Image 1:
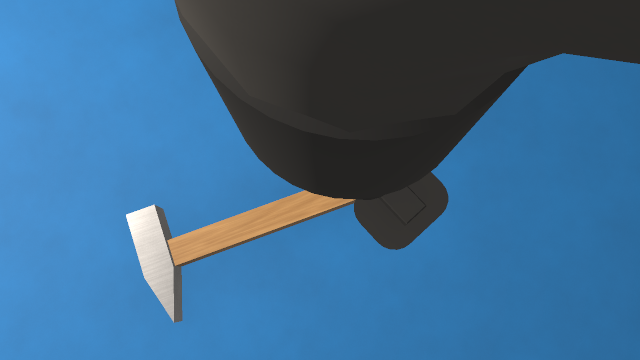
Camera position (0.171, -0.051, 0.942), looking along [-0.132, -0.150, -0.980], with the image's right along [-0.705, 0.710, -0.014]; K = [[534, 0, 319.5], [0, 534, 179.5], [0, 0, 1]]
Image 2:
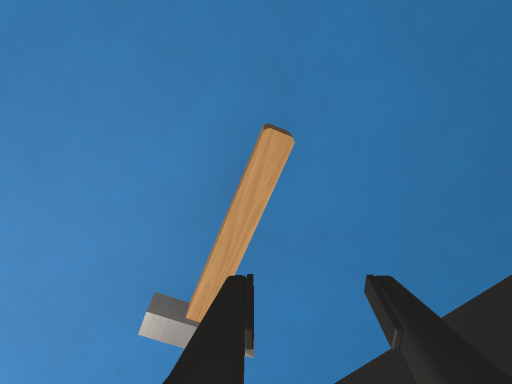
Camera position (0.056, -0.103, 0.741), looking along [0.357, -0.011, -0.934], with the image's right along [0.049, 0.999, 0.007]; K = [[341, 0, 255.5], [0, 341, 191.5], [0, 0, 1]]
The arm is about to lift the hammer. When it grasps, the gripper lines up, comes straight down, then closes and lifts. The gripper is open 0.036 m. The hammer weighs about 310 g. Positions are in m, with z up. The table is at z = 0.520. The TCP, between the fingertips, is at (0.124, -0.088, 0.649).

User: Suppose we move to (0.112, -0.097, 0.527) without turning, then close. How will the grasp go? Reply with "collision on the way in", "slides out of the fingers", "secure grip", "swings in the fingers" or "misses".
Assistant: swings in the fingers

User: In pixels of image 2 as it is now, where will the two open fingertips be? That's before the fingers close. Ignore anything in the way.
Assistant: (238, 154) and (294, 154)

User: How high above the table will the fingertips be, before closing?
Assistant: 0.007 m

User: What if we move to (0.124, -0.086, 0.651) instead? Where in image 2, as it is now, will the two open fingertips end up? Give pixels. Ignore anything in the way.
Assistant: (262, 287) and (376, 287)

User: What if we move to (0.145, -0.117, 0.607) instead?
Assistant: (194, 269) and (272, 269)

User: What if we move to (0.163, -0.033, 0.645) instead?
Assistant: (407, 359) and (503, 359)
